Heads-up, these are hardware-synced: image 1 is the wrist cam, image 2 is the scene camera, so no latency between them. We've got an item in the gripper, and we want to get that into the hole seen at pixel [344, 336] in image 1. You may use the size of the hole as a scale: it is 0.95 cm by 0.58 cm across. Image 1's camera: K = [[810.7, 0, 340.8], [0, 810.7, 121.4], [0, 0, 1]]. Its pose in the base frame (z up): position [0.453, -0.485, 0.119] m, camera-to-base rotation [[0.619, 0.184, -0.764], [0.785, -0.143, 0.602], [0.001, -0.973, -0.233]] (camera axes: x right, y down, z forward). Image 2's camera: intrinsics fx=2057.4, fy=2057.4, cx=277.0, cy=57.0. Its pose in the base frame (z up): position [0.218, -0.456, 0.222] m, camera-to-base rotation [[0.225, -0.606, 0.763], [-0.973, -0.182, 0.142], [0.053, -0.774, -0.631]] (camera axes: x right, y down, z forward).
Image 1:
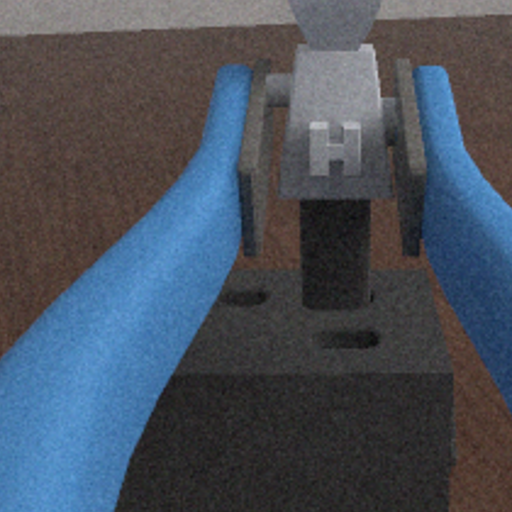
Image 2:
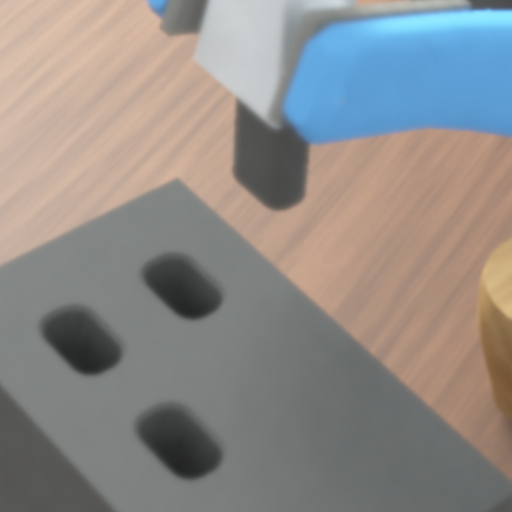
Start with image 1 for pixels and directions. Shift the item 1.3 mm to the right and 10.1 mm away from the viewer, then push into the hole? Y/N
Yes. It's already straight, so go ahead.
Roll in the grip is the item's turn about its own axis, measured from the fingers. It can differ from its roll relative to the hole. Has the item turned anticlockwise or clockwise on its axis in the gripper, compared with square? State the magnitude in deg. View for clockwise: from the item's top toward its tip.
0°
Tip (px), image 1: x=335, y=301
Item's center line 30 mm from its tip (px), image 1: x=335, y=69
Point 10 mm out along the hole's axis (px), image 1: x=344, y=271
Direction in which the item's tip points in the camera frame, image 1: [0.00, 0.97, 0.23]
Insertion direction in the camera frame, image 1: [0.00, 0.97, 0.23]
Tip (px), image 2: x=268, y=184
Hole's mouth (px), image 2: x=183, y=285
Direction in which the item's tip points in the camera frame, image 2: [-0.05, 0.77, 0.63]
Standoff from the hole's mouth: 10.3 mm
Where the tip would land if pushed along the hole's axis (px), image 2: x=264, y=253
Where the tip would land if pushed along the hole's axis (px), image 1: x=335, y=374
